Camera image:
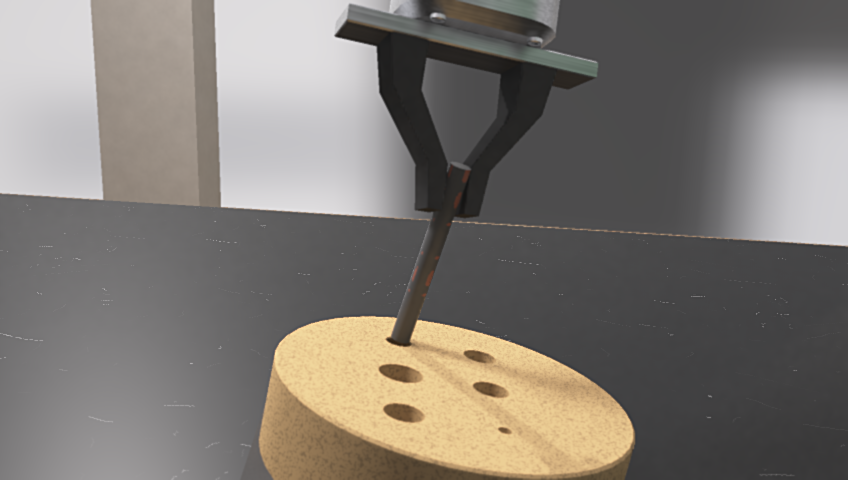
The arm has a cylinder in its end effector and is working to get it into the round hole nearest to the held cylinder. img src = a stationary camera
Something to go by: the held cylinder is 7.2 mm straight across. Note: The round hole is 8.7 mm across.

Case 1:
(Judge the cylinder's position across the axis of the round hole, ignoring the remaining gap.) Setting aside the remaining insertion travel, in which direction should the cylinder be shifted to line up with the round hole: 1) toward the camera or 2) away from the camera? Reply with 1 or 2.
1
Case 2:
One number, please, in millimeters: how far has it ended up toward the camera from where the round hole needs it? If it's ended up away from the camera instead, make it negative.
-2.1 mm
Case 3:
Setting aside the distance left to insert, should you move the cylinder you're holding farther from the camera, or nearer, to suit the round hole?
Nearer
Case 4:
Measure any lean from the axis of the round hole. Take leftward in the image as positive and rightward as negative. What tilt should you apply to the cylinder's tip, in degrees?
-6°
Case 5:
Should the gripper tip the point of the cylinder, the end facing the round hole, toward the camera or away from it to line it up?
Toward the camera
